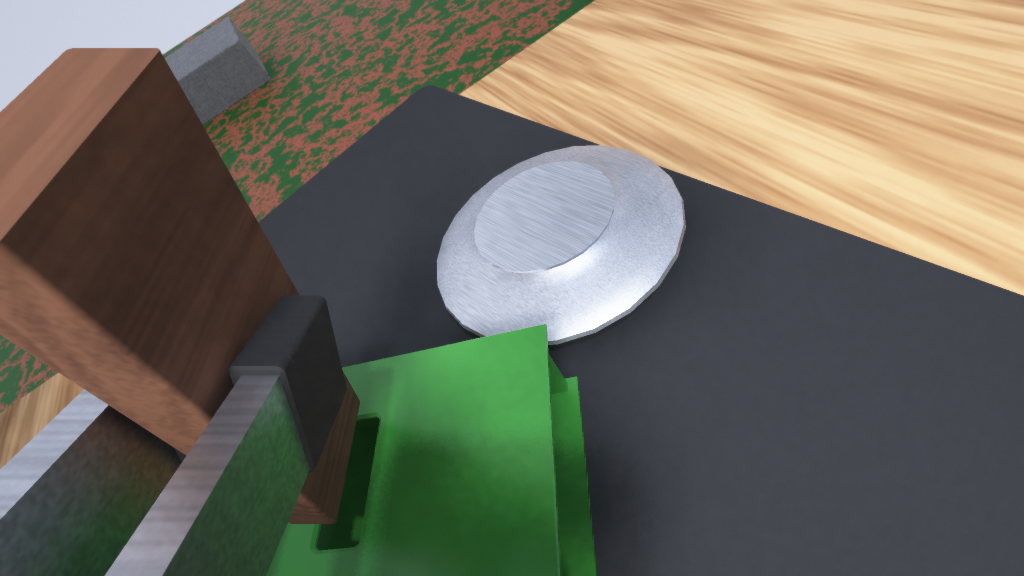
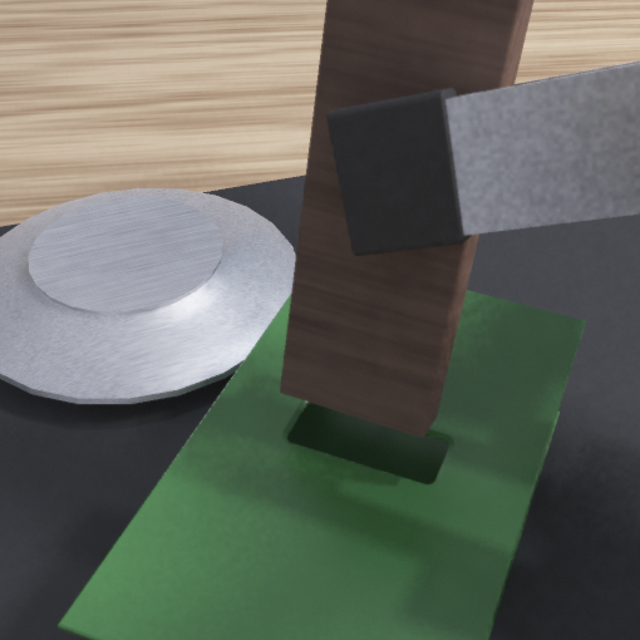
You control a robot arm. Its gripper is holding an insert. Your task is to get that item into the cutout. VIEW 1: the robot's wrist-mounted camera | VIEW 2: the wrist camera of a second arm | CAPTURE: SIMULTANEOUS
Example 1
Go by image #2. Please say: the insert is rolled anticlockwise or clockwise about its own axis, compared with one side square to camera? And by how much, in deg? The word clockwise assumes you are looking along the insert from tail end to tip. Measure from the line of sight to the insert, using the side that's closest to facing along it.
Clockwise, 15.7°
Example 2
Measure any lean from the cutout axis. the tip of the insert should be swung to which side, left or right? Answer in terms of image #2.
right
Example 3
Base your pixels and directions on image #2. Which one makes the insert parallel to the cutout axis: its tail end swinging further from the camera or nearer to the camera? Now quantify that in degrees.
Nearer, 19.5°
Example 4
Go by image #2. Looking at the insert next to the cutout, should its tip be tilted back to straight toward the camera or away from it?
Its tip should be tilted back away from the camera.
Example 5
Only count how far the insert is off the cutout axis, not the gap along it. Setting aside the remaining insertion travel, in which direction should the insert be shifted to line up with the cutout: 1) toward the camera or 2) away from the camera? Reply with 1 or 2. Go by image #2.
1
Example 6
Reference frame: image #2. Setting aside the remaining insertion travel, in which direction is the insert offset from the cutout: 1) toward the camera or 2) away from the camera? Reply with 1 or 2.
2
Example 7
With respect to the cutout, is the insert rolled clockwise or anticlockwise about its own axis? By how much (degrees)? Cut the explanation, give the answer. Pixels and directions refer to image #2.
Clockwise, 0.5°
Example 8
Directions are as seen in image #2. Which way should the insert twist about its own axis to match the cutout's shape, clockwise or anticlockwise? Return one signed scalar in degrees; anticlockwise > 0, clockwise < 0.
0.5
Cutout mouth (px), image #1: (347, 478)
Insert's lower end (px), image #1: (327, 457)
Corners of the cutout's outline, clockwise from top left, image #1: (339, 421), (378, 414), (356, 546), (311, 550)
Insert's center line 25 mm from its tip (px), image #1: (295, 421)
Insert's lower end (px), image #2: (358, 404)
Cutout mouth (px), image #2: (368, 438)
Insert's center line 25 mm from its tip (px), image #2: (377, 296)
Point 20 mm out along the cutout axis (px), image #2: (370, 376)
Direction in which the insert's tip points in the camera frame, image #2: [-0.17, 0.85, 0.50]
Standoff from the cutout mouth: 10.2 mm
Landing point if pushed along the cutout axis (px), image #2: (358, 434)
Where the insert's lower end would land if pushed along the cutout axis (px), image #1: (350, 468)
